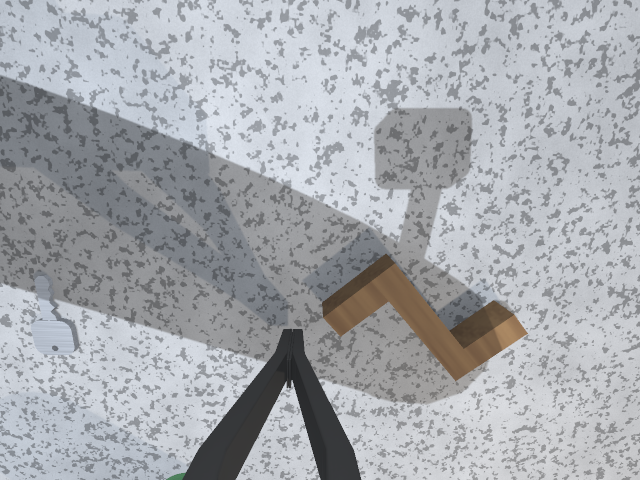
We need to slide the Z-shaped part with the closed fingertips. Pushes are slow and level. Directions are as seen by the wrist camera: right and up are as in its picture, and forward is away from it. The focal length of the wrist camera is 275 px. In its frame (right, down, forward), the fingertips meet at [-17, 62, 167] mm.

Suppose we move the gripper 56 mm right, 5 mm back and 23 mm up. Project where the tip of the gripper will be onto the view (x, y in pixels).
[386, 304]

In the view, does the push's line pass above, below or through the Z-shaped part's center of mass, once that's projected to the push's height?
Above it

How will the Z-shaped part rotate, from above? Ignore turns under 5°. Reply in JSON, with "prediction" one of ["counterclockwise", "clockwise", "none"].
{"prediction": "clockwise"}

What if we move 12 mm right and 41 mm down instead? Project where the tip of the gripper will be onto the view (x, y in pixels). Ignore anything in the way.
[313, 408]
